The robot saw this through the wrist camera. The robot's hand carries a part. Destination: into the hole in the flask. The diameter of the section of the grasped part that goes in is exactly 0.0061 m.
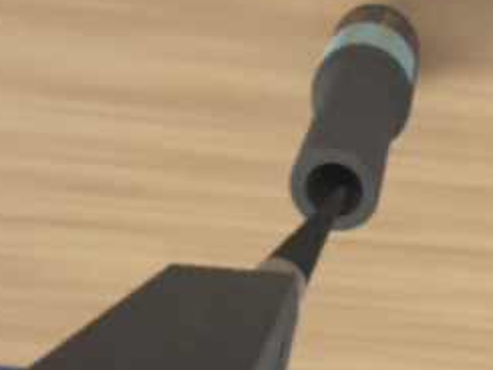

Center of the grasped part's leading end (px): (342, 190)
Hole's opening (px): (334, 190)
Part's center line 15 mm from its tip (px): (317, 226)
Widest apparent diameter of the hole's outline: 60 px
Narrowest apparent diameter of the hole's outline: 54 px
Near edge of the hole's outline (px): (341, 164)
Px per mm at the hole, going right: 6.9
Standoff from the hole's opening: 1.8 mm
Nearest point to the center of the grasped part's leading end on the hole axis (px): (332, 195)
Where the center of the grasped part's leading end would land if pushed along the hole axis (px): (344, 185)
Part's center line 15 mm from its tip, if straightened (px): (329, 235)

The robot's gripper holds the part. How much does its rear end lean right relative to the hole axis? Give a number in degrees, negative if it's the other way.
-7.0

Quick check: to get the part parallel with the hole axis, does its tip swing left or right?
Left

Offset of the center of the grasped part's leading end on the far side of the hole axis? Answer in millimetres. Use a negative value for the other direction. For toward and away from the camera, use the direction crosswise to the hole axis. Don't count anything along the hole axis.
-1.3

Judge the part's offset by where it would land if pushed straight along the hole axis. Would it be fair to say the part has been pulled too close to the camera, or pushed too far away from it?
pulled

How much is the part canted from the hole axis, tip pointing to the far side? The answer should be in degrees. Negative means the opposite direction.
2.6

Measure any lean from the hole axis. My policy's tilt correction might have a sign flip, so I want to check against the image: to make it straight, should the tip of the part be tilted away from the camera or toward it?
The tip should be tilted toward the camera.
